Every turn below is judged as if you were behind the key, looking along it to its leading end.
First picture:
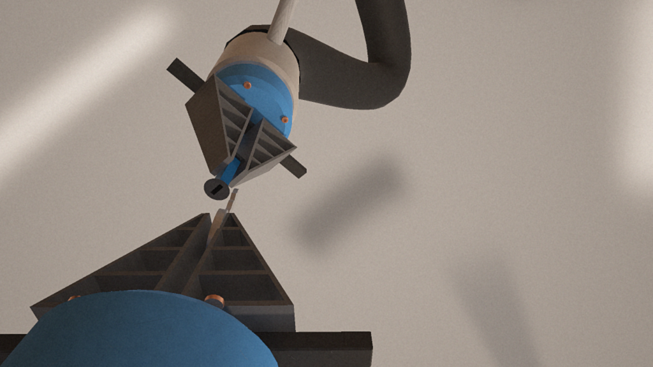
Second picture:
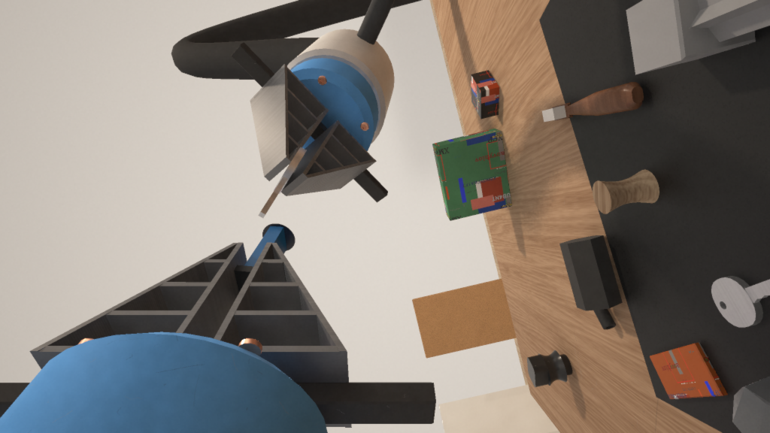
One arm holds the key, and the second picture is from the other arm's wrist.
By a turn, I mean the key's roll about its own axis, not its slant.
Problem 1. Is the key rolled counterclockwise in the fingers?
No
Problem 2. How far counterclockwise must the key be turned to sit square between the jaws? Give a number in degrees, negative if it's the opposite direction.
15
